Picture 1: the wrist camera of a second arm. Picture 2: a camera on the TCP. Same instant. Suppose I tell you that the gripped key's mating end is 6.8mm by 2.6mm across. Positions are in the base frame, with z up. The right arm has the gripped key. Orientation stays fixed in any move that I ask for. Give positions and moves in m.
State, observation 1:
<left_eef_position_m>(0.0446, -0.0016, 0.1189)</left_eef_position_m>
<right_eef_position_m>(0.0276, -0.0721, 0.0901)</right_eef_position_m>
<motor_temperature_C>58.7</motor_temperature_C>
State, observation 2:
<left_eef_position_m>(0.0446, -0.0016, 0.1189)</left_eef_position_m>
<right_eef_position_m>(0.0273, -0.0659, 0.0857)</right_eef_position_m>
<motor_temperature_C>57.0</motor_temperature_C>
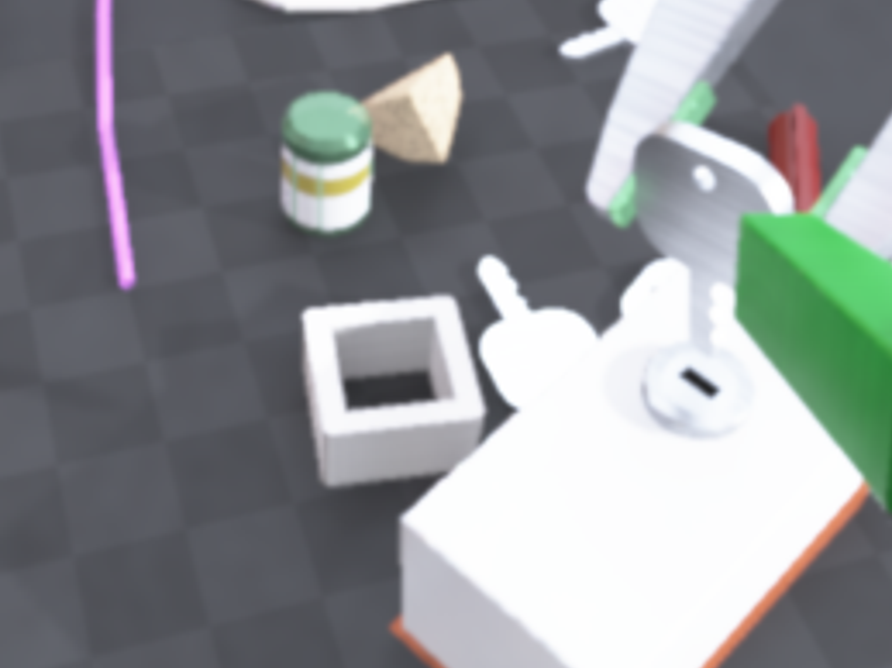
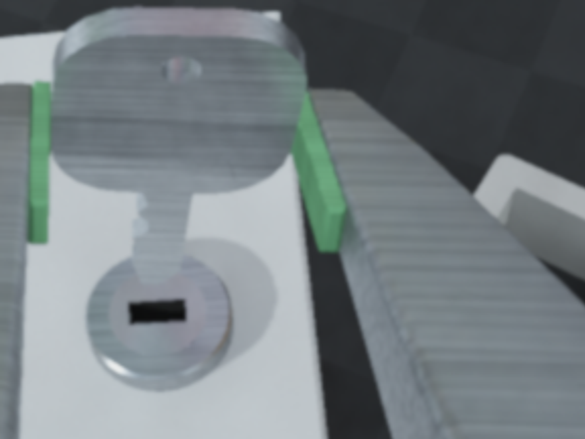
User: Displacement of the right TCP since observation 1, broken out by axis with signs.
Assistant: (-0.0003, 0.0062, -0.0044)
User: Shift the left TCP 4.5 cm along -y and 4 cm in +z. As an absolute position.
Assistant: (0.0446, -0.0466, 0.1589)
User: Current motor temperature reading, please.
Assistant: 57.0 C
